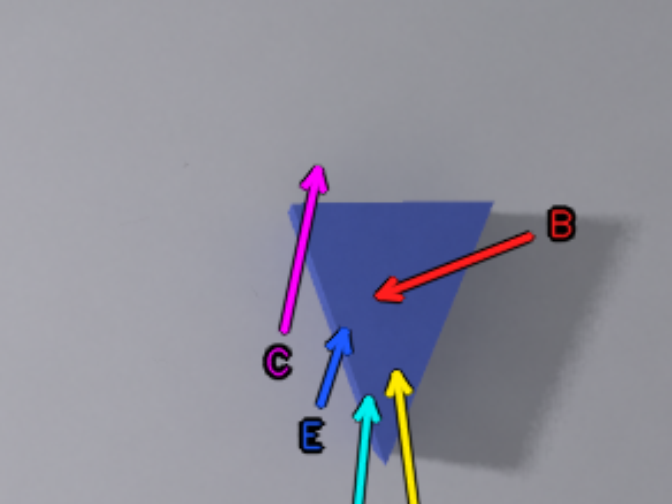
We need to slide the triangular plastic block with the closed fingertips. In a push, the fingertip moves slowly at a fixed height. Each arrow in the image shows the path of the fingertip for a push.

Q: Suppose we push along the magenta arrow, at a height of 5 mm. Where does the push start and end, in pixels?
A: From (284, 330) to (317, 170)

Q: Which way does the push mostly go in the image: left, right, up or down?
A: up

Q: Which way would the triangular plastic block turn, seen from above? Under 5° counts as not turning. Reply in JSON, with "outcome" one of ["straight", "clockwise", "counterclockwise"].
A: {"outcome": "clockwise"}
